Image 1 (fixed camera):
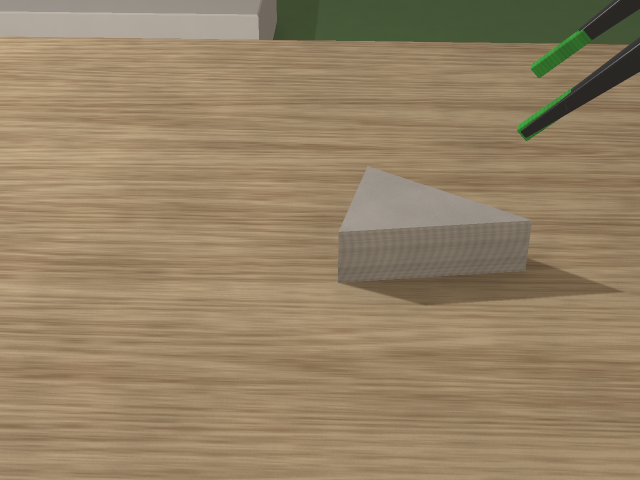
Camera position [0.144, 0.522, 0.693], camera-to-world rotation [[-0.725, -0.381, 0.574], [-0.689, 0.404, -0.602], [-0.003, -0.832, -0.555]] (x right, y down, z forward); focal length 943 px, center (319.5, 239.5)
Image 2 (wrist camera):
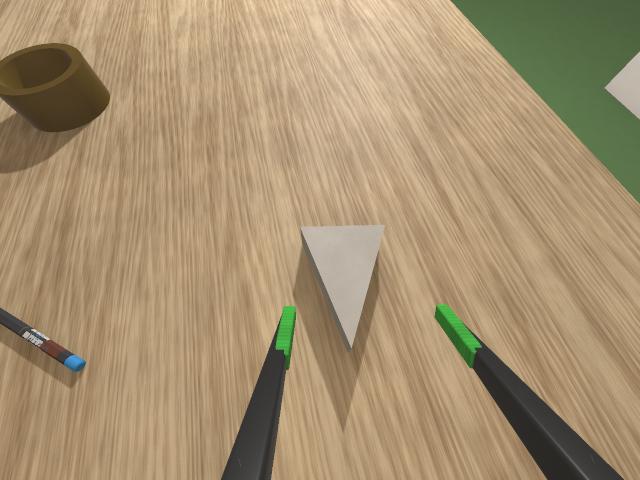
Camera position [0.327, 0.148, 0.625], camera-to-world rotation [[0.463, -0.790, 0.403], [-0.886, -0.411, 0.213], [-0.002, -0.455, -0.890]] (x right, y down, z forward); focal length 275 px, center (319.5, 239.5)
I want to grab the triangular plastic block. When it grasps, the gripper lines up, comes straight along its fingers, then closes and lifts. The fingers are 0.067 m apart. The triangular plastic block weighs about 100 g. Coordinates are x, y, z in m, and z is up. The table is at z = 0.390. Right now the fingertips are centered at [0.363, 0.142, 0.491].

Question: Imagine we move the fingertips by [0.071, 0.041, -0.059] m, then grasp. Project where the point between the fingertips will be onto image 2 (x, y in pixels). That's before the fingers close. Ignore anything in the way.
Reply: [342, 226]

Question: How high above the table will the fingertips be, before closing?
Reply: 0.042 m

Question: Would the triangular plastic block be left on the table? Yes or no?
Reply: Yes
